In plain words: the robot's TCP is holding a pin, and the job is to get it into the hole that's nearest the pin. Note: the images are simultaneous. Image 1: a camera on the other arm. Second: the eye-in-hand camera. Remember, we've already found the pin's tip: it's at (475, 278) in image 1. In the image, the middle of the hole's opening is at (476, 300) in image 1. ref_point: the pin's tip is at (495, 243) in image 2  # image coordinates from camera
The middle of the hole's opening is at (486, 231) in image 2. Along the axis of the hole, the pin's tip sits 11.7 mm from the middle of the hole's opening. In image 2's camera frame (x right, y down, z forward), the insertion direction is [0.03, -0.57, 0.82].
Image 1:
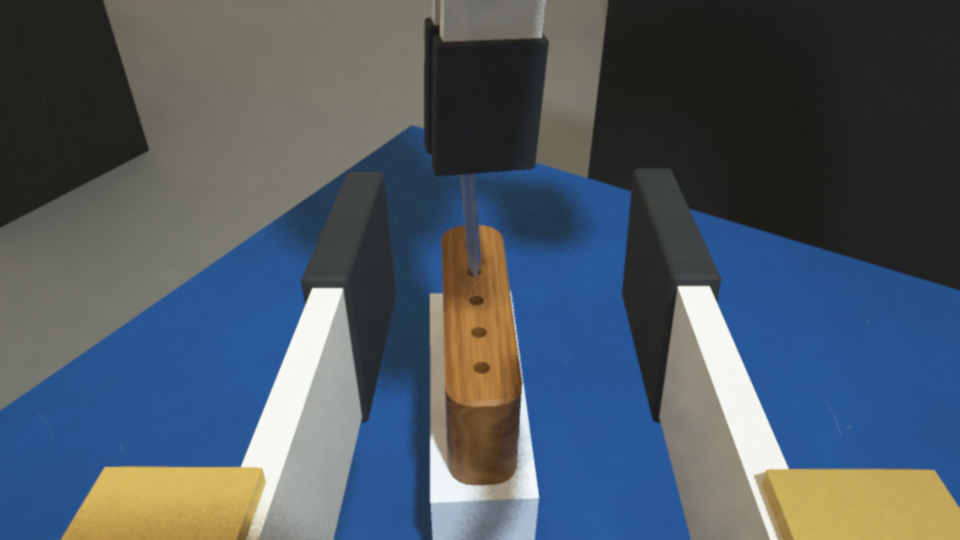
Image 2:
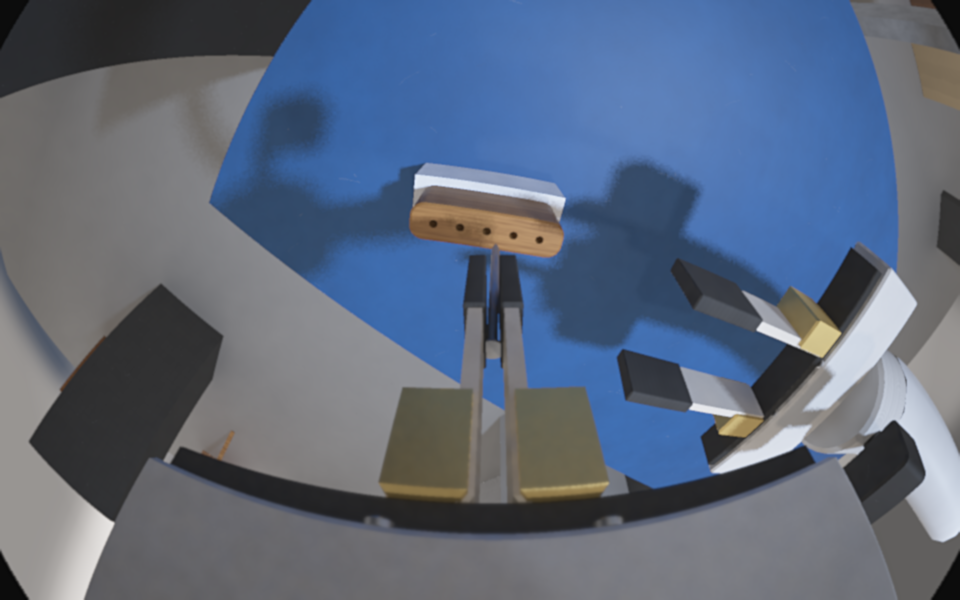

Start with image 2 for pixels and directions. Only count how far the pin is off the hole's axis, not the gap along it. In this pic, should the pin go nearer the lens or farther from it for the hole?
Nearer

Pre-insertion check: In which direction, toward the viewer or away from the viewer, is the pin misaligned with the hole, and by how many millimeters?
Away from the viewer, 1 mm

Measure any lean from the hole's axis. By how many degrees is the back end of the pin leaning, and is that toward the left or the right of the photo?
2°, toward the left.

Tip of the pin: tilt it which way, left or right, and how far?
2° to the left

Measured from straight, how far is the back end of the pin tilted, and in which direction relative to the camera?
3°, away from the camera

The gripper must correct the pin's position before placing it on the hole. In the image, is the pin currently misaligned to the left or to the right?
To the right

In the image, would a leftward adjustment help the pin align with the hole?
Yes
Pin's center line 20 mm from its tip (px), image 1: (471, 216)
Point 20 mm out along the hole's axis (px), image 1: (476, 244)
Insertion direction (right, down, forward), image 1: [-0.01, 0.78, 0.62]
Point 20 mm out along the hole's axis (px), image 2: (486, 249)
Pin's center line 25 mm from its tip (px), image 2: (494, 273)
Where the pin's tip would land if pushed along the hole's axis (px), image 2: (495, 233)
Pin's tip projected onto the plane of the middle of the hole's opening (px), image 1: (475, 310)
